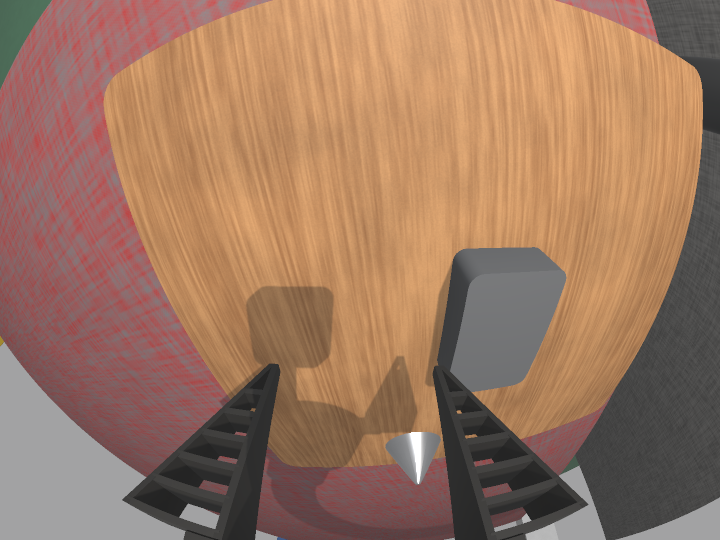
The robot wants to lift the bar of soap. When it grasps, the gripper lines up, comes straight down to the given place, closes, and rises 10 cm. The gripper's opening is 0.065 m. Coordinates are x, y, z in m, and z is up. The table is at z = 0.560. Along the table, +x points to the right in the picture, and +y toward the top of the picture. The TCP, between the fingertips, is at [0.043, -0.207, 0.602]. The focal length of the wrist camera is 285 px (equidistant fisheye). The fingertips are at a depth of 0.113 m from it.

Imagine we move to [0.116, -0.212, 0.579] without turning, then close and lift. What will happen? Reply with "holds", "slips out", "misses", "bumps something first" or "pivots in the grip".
holds

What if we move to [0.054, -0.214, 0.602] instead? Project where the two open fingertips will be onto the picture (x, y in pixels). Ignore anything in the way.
[307, 379] and [454, 378]

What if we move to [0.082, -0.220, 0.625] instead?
[373, 434] and [521, 419]

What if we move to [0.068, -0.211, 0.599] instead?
[339, 371] and [483, 366]

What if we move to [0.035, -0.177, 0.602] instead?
[245, 311] and [426, 314]
